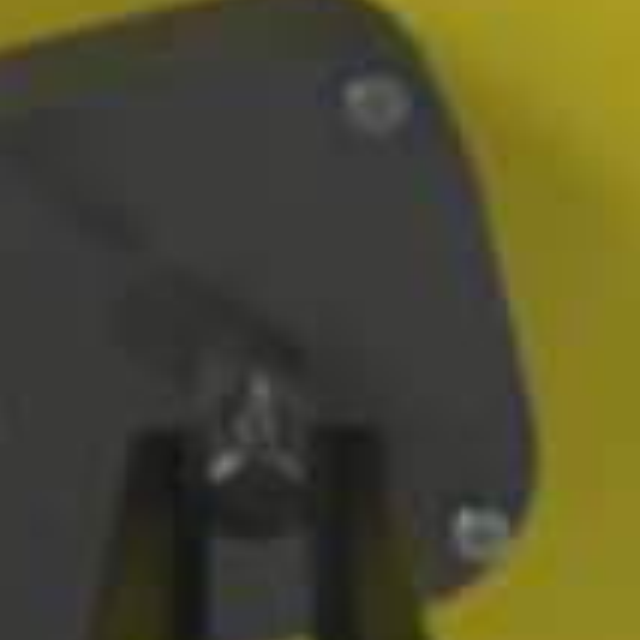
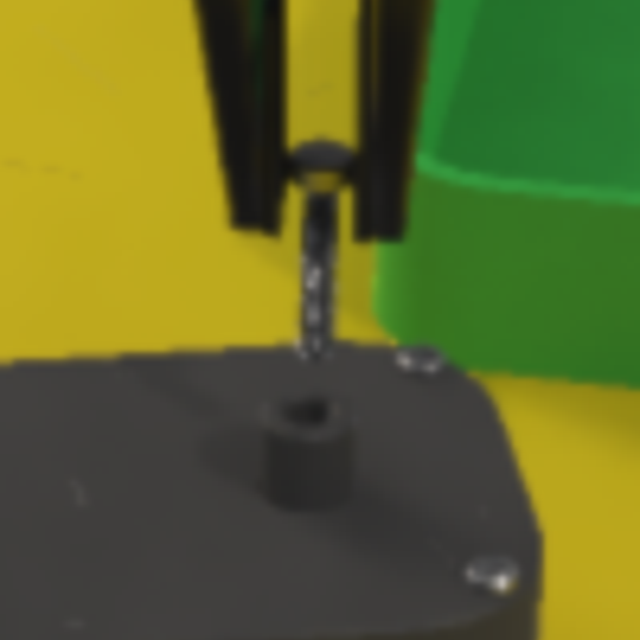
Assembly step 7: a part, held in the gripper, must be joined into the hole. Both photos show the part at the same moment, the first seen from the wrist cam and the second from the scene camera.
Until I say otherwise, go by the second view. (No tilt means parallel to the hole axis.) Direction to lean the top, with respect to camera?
Toward the camera.
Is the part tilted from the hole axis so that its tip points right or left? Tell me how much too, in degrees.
0 degrees
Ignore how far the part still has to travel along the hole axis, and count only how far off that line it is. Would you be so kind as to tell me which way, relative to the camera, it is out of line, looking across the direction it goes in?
Away from the camera
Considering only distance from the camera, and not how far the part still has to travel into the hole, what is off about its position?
It is too far from the camera
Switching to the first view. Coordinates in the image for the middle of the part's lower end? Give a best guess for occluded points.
(259, 398)
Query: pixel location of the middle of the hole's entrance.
(256, 418)
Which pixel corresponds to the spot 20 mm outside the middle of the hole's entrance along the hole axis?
(253, 553)
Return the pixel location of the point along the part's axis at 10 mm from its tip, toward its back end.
(258, 452)
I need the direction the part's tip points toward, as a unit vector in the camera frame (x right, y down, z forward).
[0.00, -0.21, 0.98]
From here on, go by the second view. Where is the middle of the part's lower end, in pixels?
(316, 352)
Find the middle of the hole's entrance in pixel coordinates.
(308, 409)
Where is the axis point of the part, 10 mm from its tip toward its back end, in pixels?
(319, 241)
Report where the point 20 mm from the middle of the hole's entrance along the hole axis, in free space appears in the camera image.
(314, 191)
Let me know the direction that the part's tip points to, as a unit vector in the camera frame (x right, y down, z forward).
[-0.01, 0.84, 0.55]
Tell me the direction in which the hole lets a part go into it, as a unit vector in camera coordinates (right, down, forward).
[-0.01, 0.81, 0.59]
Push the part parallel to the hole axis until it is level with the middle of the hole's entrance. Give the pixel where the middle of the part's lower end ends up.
(315, 391)
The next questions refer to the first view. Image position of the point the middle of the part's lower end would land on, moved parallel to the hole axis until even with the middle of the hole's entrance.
(260, 377)
